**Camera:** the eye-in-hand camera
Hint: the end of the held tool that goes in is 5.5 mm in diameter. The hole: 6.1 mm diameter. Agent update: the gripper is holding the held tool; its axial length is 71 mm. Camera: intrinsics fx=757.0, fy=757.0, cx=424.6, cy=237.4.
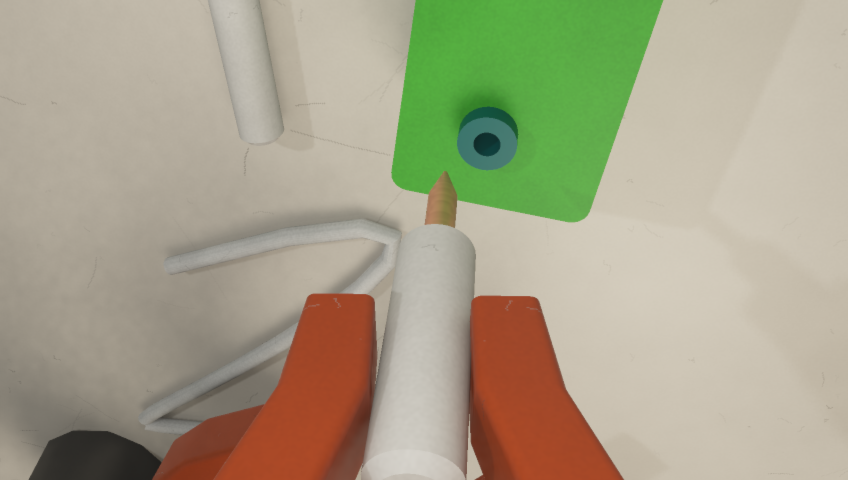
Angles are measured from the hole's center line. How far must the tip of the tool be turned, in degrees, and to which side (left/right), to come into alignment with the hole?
3 degrees, right
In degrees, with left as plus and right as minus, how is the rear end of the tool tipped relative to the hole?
-3°
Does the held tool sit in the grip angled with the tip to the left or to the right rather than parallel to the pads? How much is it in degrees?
4 degrees right
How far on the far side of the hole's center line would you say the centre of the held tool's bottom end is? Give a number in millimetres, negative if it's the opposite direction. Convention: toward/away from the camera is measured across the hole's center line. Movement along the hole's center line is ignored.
-5.1
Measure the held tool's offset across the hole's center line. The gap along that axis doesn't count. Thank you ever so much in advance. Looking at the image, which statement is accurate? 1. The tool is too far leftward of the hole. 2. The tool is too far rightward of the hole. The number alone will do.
1
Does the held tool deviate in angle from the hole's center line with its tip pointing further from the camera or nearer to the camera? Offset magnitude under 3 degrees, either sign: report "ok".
ok
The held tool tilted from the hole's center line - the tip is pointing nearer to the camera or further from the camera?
nearer
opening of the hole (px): (486,144)
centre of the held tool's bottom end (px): (445,172)
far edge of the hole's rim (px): (484,156)
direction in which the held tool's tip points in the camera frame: [0.08, -0.63, 0.78]
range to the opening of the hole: 17.0 cm
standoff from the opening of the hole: 22.3 mm
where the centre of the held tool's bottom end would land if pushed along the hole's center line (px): (456,118)
